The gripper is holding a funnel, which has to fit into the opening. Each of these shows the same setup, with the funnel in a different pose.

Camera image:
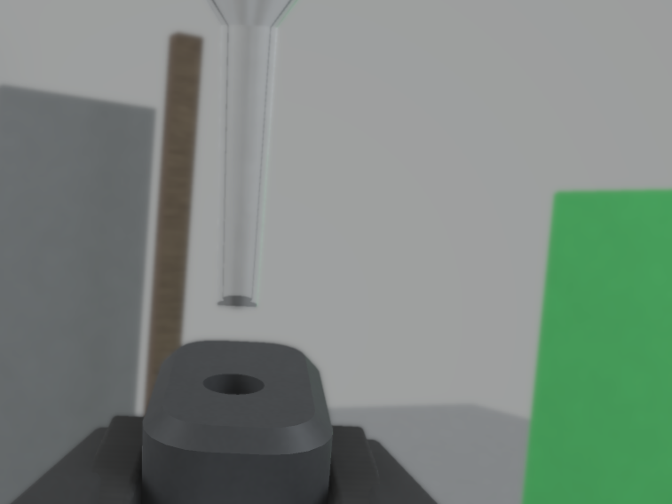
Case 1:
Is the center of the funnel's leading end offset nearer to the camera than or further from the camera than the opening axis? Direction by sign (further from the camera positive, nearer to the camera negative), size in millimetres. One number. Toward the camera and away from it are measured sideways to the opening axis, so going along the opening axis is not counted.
0.0
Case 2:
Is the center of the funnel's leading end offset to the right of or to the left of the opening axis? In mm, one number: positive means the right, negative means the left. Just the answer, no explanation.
0.0
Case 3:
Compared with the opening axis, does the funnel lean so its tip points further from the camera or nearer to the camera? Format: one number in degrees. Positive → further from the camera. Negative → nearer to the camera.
0
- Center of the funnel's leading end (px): x=237, y=304
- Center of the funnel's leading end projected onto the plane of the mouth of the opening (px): x=233, y=383
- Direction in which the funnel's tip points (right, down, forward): [-0.05, 0.97, 0.26]

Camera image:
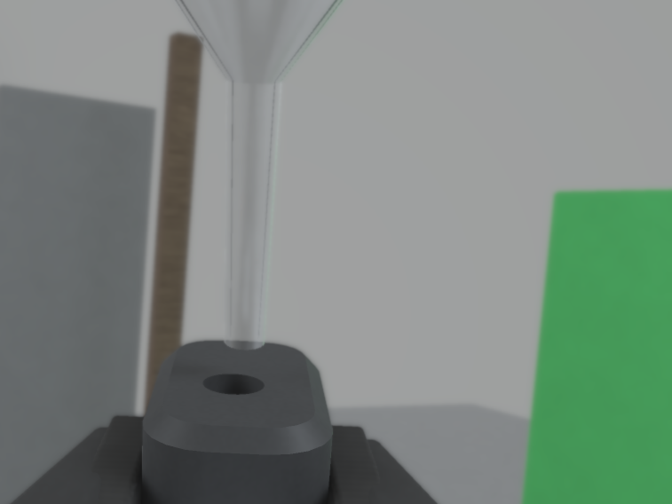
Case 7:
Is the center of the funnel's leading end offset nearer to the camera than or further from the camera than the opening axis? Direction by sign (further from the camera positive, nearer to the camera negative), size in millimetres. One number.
3.4
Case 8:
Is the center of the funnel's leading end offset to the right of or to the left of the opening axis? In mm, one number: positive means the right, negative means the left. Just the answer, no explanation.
1.2
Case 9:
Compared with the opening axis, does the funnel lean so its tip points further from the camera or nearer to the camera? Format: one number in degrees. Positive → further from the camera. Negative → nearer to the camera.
6
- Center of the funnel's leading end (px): x=244, y=341
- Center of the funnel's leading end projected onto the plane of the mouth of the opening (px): x=242, y=376
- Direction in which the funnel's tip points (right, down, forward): [-0.03, 0.93, 0.37]

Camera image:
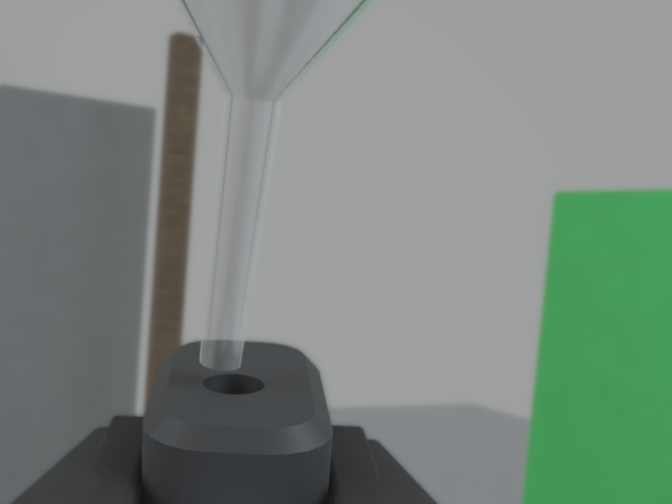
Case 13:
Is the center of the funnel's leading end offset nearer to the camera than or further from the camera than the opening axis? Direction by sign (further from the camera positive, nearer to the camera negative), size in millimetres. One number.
0.0
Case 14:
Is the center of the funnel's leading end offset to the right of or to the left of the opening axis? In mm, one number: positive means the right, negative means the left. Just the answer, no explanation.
-2.0
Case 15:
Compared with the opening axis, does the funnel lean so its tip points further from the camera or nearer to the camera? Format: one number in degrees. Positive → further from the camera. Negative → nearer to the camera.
2
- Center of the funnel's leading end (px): x=219, y=363
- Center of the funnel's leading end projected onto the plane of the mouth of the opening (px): x=219, y=383
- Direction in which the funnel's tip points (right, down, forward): [-0.13, 0.95, 0.29]
